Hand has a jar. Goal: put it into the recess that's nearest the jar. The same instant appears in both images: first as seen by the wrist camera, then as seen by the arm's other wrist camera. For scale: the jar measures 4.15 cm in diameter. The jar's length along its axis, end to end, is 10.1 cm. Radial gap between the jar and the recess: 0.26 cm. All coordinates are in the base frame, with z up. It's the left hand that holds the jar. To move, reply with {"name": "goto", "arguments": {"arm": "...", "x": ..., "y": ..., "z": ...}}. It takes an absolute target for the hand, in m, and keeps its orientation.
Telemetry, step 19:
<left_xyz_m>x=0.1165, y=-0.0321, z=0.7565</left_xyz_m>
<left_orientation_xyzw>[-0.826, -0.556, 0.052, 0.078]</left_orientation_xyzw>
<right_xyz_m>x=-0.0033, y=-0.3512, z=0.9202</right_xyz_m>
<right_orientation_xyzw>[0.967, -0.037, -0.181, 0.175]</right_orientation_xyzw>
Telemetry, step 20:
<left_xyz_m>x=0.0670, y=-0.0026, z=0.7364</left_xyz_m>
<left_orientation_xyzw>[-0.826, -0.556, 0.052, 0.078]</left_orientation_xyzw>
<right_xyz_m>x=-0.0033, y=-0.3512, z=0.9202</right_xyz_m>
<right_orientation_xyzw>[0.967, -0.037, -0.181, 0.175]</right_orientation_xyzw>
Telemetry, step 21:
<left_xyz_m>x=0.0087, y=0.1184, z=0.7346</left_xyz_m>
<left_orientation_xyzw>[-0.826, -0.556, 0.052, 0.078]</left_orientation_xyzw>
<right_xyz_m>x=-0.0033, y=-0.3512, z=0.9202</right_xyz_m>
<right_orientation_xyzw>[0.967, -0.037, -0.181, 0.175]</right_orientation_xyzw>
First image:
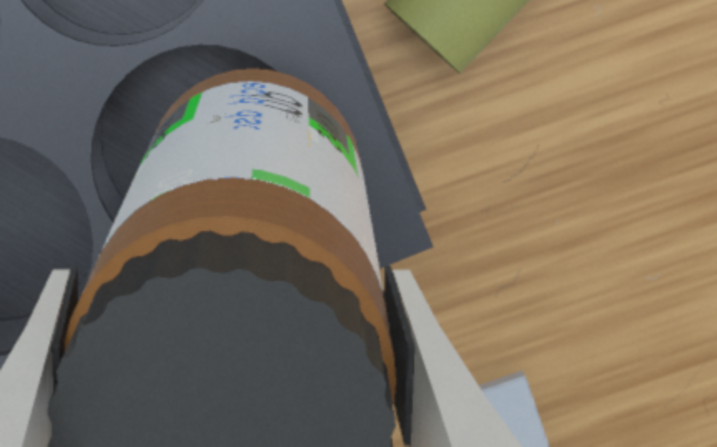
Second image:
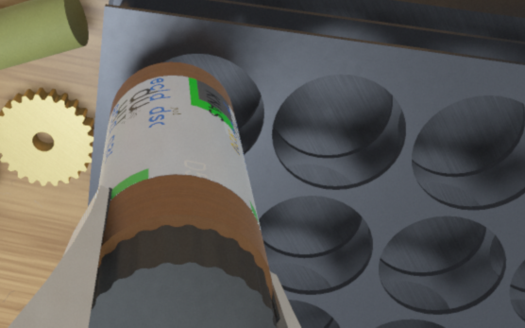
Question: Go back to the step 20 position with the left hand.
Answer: {"name": "goto", "arguments": {"arm": "left", "x": 0.0670, "y": -0.0026, "z": 0.7364}}
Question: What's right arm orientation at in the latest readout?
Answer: [0.967, -0.037, -0.181, 0.175]
